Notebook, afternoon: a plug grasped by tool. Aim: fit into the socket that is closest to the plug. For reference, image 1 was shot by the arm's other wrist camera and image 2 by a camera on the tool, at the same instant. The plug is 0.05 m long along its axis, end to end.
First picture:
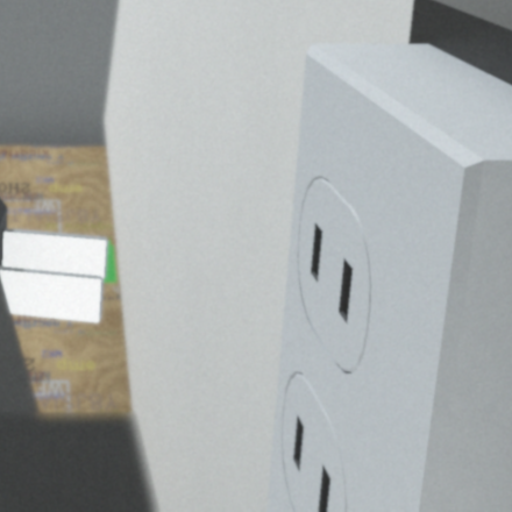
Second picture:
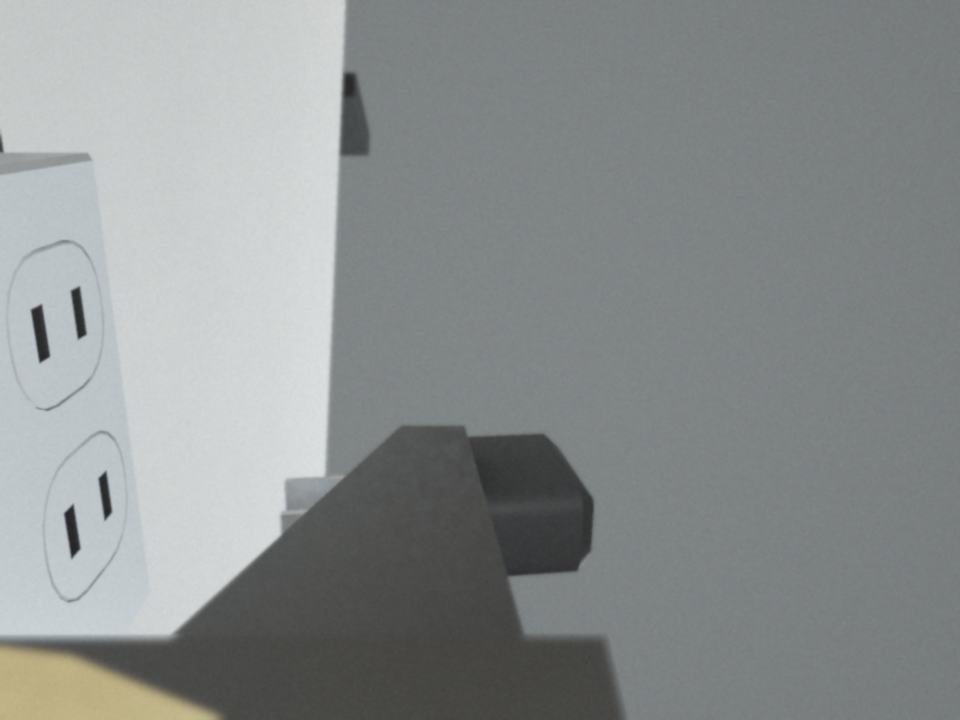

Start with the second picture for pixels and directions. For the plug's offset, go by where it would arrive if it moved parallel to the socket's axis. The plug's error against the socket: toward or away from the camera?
Toward

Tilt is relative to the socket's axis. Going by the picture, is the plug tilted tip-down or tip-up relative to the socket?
tip-down

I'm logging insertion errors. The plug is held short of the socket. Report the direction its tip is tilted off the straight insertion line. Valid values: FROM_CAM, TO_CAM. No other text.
TO_CAM

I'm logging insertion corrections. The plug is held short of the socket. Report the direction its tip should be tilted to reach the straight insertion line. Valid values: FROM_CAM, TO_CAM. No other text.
FROM_CAM
